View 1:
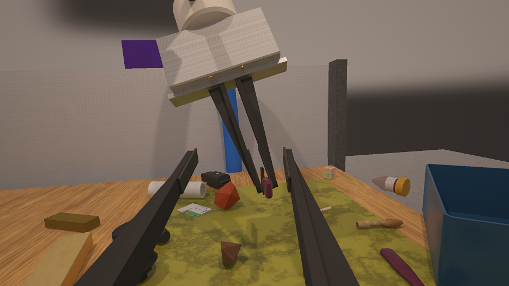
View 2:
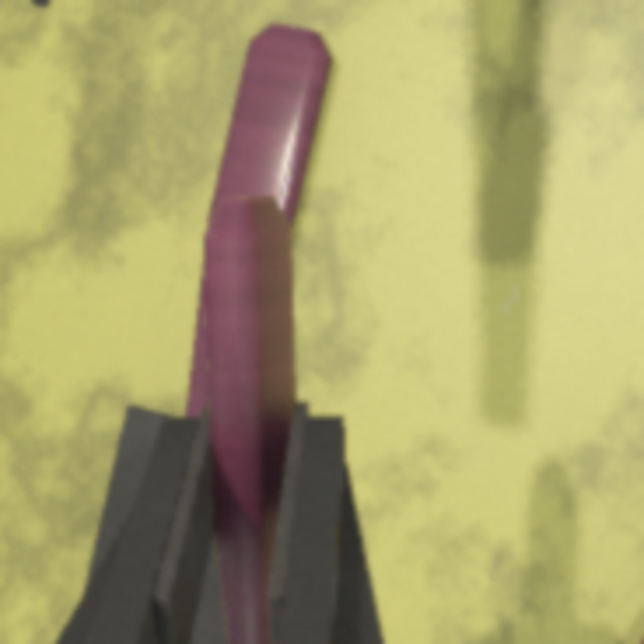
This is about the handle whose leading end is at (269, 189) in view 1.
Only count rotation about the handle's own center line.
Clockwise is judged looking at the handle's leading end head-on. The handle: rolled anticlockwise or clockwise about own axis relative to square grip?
Clockwise

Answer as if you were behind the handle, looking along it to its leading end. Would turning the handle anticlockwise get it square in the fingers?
No

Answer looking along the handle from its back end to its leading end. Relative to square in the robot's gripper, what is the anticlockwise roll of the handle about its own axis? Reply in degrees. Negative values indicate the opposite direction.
16.1

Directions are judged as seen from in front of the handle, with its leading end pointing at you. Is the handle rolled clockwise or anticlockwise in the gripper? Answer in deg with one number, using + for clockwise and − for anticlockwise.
16.1
